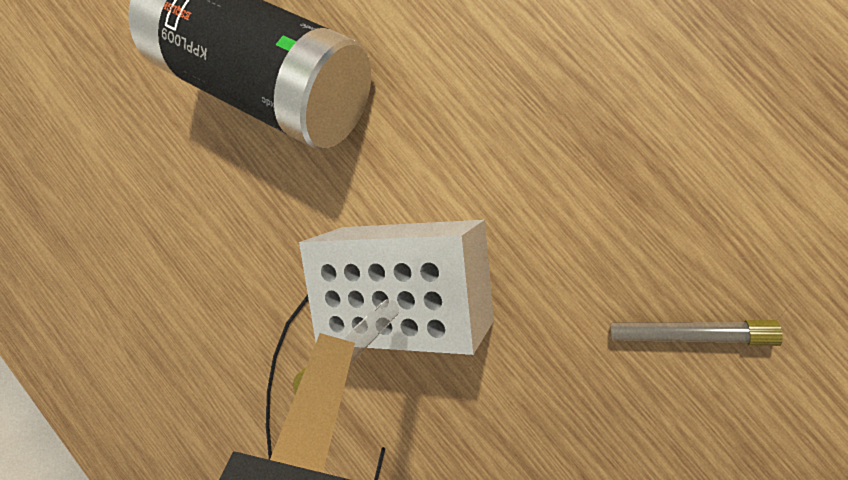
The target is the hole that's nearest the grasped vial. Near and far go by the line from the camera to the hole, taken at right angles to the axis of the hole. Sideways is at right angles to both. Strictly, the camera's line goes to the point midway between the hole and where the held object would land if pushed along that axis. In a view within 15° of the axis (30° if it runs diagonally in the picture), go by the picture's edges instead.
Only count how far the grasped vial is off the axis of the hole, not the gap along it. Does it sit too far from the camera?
No.
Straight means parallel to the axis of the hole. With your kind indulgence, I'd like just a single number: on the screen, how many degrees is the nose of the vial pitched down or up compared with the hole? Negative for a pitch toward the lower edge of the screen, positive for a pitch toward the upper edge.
+3.0°
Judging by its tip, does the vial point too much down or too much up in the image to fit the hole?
up
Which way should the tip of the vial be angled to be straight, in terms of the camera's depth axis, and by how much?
Toward the camera, 2.8°
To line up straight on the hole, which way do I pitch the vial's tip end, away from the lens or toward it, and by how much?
Toward the lens, 2.8°
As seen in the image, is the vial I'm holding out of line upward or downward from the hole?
upward
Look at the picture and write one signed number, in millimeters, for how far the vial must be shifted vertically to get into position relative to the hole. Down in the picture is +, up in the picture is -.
+2 mm
